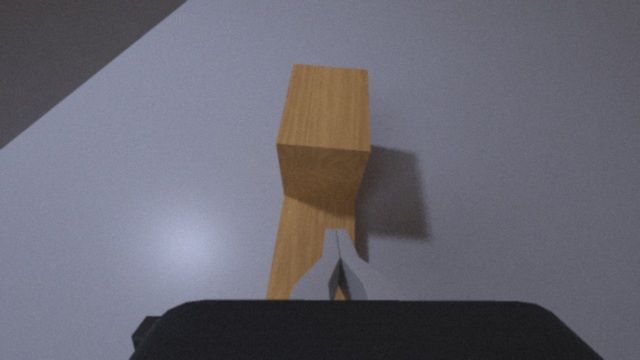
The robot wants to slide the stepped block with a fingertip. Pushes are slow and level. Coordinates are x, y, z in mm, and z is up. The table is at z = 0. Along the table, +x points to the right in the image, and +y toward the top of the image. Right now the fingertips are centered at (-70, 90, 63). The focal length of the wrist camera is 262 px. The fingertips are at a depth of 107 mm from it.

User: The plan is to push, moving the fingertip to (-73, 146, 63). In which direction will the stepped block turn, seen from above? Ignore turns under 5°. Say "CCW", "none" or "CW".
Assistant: none

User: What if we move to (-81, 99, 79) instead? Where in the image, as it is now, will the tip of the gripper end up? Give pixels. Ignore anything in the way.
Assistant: (307, 203)

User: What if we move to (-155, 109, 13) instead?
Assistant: (184, 236)

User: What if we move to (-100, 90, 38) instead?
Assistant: (267, 259)
